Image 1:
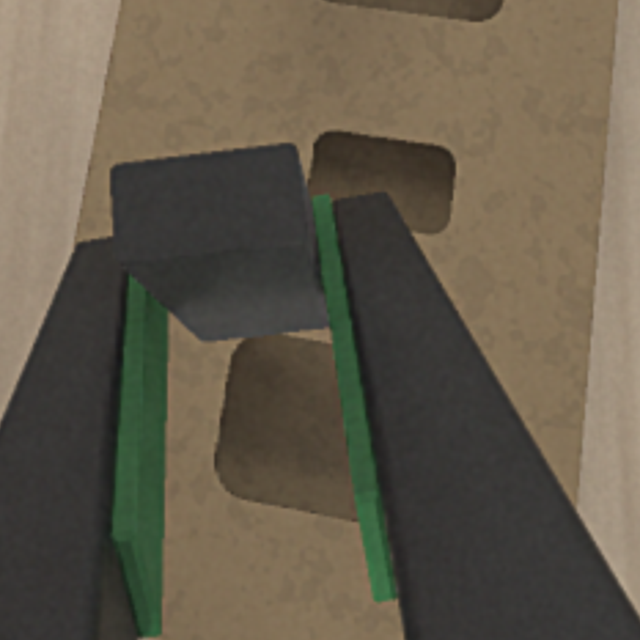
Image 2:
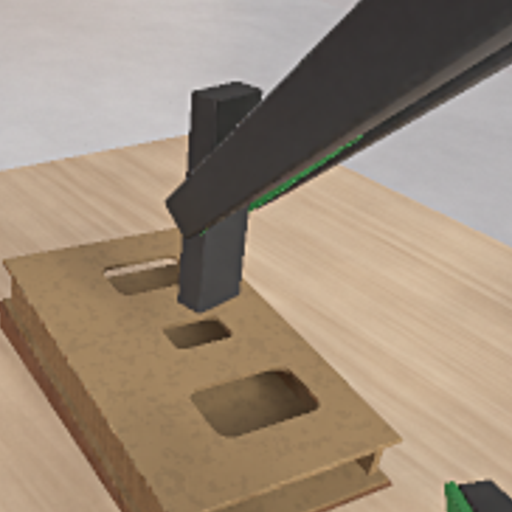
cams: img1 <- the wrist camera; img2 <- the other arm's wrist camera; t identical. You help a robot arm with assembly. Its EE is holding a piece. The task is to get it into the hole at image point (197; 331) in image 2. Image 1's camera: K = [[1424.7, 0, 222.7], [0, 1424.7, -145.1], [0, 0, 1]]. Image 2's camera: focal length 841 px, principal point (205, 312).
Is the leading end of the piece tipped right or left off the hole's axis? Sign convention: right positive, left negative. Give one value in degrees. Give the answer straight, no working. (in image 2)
3

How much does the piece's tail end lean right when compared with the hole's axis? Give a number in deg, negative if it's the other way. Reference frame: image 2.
-3

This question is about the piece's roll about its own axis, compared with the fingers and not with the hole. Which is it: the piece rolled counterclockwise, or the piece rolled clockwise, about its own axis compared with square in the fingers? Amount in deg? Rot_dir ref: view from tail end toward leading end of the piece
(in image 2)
clockwise, 2°

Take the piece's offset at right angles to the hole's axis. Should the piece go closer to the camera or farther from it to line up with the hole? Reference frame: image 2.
Farther

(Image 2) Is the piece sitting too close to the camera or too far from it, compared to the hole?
Too close

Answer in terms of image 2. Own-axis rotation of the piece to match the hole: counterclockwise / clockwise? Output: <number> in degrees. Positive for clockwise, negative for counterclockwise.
16

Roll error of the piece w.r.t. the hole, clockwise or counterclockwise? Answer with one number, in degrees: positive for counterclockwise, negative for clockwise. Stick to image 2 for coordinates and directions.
16

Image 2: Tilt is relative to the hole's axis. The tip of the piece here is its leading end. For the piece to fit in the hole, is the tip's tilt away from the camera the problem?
No

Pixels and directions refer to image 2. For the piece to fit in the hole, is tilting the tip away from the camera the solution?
Yes
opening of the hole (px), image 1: (380, 180)
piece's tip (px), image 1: (262, 298)
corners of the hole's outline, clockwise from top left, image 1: (316, 125), (458, 146), (448, 238), (303, 214)
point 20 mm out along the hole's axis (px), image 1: (377, 162)
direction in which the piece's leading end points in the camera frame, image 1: [0.11, 0.42, 0.90]
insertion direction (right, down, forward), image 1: [0.13, 0.34, 0.93]
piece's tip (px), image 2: (208, 298)
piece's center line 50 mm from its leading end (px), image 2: (224, 123)
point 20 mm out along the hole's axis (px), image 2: (205, 279)
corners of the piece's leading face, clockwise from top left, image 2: (175, 302), (217, 283), (240, 295), (199, 315)
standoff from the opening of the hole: 29 mm
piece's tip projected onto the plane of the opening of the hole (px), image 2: (196, 378)
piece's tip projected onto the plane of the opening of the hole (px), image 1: (282, 307)

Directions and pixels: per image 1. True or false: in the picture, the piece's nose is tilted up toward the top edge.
False

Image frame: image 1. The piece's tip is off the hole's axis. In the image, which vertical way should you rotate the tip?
Up

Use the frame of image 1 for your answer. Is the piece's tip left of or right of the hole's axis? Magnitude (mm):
left, 15 mm

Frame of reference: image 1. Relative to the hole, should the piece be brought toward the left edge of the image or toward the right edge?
It should be brought toward the right edge.

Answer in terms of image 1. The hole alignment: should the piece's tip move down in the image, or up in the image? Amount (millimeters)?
up, 18 mm
